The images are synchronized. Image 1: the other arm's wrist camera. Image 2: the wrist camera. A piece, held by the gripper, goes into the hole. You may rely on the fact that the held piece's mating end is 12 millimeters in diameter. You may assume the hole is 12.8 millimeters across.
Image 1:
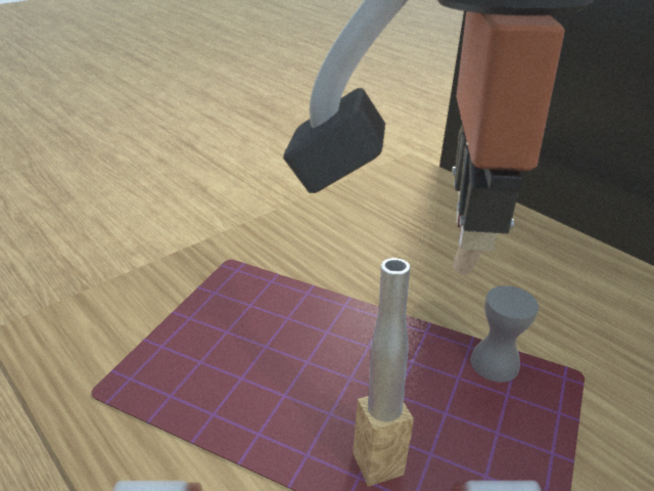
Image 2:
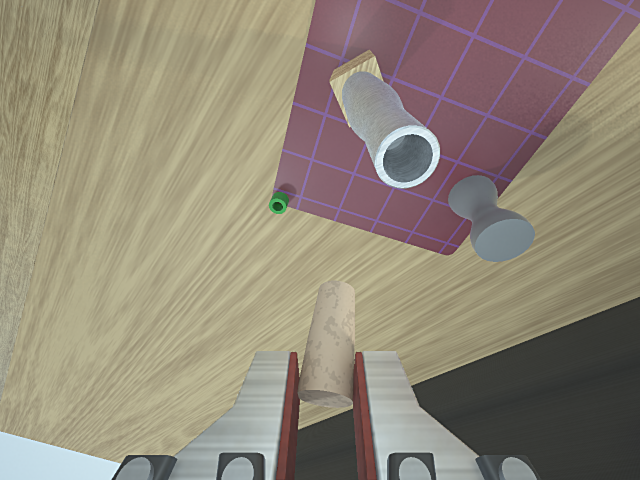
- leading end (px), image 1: (462, 267)
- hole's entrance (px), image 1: (395, 265)
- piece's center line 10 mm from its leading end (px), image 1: (468, 253)
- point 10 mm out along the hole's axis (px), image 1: (396, 250)
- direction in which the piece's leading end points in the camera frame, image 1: [-0.17, 0.76, 0.63]
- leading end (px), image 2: (336, 291)
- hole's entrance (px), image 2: (407, 159)
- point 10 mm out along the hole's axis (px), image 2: (418, 174)
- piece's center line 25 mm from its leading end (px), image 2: (326, 383)
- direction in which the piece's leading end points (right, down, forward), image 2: [0.13, -0.71, 0.69]
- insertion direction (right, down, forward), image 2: [0.00, -0.57, 0.82]
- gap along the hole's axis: 13.1 mm
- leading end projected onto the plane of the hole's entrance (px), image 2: (335, 262)
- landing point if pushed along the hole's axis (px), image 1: (459, 287)

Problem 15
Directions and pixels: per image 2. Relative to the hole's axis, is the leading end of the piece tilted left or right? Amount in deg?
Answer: right, 10°

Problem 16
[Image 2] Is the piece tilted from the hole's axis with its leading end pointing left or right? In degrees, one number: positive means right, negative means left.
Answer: +10

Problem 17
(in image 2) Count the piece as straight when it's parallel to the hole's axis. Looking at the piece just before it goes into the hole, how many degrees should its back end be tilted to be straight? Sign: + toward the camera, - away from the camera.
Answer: +9°

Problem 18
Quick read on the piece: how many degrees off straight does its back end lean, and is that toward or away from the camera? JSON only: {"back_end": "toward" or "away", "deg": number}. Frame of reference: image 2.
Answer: {"back_end": "away", "deg": 9}

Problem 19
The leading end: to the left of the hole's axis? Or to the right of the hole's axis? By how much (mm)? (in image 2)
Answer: left, 26.9 mm

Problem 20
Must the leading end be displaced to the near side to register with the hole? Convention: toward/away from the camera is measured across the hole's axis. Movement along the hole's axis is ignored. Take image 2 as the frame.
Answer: yes

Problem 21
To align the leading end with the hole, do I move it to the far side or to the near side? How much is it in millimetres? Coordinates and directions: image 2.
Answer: near side, 28.3 mm
